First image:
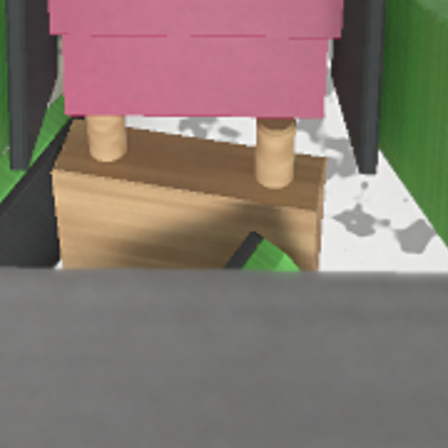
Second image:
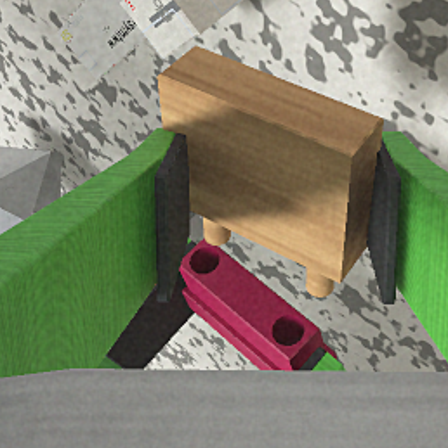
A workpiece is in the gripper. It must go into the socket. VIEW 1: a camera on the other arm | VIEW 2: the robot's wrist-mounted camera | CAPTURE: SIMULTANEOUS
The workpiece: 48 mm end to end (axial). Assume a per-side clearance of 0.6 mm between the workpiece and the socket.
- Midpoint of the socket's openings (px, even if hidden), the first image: (194,101)
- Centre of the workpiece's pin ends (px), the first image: (189,106)
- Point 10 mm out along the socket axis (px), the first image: (193,160)
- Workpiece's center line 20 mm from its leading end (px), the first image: (190,194)
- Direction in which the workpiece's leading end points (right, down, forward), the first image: [0.00, -0.81, -0.58]
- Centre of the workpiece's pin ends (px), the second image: (267,261)
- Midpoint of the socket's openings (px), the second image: (244,294)
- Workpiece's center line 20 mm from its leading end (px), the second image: (267,199)
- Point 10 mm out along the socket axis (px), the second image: (236,273)
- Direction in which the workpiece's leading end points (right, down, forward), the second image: [-0.02, 0.76, 0.65]
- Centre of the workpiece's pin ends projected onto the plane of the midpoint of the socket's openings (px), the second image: (270,272)
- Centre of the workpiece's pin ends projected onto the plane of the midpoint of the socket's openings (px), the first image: (189,76)
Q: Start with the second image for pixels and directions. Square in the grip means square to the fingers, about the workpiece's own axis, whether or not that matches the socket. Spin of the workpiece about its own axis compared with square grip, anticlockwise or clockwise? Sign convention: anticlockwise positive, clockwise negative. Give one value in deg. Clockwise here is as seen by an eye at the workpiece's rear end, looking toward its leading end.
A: -31.8
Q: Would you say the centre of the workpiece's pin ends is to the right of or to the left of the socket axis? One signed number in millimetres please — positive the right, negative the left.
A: 7.2
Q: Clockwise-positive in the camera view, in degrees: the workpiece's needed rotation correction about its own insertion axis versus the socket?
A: 12.4°
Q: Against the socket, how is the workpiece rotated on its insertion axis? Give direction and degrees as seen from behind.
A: Anticlockwise 12.4°
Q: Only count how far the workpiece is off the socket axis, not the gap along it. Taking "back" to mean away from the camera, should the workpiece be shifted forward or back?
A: forward
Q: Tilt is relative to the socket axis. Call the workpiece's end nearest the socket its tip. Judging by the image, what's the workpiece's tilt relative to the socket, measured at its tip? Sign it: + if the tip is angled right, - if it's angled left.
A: -12.4°
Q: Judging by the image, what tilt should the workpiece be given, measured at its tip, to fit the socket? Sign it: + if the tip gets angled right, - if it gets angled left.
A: 12.4°
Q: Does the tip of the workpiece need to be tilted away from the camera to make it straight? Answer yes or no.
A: yes
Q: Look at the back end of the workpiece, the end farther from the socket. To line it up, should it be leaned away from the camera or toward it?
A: Toward it
